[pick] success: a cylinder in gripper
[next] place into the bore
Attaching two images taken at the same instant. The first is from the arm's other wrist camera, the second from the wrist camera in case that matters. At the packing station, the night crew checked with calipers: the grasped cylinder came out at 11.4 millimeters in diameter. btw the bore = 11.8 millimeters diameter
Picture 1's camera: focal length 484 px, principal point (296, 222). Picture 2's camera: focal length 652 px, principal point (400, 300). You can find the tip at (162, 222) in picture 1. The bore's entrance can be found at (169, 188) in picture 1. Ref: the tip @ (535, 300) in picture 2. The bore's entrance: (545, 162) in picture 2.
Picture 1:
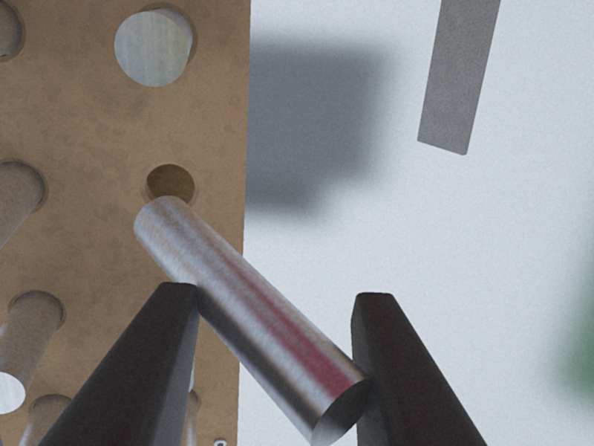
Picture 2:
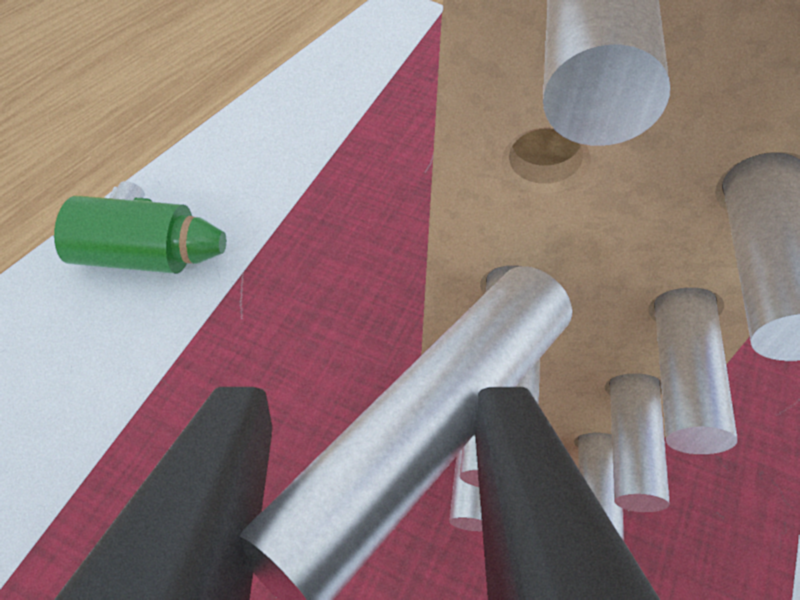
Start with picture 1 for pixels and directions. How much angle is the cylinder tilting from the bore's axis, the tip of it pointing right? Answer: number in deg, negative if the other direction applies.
-31
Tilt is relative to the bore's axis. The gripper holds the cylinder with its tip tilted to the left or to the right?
The tip is tilted to the left.
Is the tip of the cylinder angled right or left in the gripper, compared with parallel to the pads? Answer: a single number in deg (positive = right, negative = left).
-39
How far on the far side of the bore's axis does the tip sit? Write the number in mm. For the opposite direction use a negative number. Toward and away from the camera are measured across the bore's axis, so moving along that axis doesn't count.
-2.7
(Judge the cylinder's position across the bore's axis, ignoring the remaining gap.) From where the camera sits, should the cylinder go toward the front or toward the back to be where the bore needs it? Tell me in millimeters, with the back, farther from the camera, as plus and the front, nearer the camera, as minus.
+2.7 mm
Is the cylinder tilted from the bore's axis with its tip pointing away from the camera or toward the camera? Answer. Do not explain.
toward
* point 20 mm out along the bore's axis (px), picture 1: (163, 222)
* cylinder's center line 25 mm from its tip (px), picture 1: (233, 297)
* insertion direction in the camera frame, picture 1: [-0.17, -0.41, 0.89]
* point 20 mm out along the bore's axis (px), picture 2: (541, 257)
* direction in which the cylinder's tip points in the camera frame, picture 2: [0.62, -0.54, 0.56]
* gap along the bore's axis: 25.8 mm
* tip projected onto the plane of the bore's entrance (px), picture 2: (540, 174)
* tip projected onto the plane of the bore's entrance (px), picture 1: (170, 178)
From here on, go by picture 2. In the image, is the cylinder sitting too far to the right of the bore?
No
